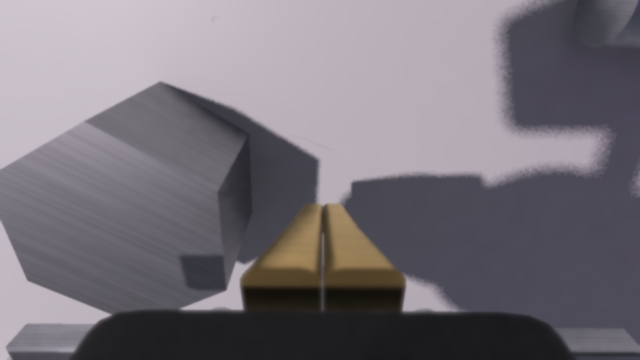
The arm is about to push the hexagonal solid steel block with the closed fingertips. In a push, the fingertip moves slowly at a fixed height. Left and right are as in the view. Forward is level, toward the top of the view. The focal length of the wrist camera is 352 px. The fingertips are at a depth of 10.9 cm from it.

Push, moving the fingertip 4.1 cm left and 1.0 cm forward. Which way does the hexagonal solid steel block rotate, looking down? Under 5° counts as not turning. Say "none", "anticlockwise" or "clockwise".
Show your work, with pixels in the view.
The push goes from (323, 218) to (184, 189).
In the view, it goes mostly left.
The center of mass is at (149, 199). Projected to the push's height, it's at (141, 209).
The push's line passes above the center of mass.
Pushing left, above the center of mass, turns it counterclockwise.
Answer: anticlockwise
